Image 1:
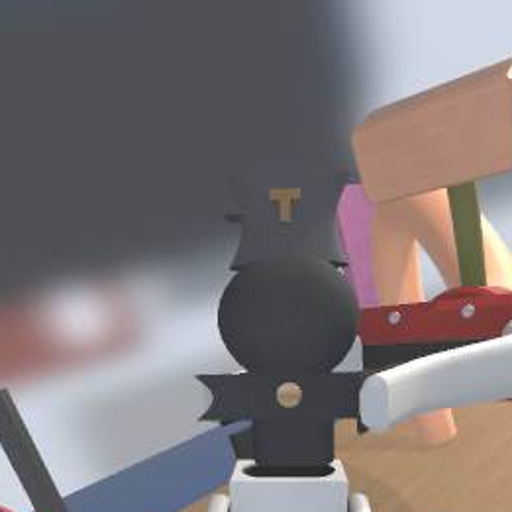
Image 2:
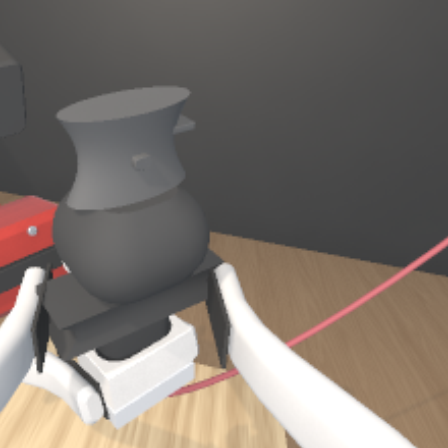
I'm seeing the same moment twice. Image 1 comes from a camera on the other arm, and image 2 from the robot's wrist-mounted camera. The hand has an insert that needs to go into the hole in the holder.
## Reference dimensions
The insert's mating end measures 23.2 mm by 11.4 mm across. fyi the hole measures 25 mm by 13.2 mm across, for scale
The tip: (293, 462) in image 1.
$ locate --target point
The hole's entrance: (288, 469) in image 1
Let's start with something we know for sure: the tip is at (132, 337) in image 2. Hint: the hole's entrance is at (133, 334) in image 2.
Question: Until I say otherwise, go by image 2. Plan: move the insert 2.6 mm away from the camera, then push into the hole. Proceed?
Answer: No. Swing the insert's tail end 4 degrees left and 4 degrees away from the camera, pivoting on its tip. Twist it 6 degrees counterclockwise, as seen from its tail end. Then make that move, and guide it straight in.
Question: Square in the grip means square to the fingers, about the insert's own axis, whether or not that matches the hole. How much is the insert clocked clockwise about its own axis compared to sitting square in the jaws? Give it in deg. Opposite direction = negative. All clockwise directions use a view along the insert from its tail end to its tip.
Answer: -29
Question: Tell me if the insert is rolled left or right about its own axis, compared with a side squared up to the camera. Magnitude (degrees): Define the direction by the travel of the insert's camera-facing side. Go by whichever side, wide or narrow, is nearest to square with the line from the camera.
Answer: 29 degrees right
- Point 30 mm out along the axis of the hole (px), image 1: (288, 360)
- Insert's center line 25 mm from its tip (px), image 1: (291, 373)
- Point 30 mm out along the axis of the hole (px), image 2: (123, 254)
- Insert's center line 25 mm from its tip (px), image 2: (131, 273)
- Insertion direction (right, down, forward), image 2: [0.09, 0.83, 0.56]
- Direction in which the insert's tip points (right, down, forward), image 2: [0.01, 0.79, 0.61]
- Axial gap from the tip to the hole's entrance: 1.5 mm
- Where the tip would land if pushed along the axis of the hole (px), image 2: (133, 340)
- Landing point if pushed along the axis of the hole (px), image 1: (293, 467)
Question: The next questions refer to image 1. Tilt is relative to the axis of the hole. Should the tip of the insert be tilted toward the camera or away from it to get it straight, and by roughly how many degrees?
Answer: Away from the camera, 5°
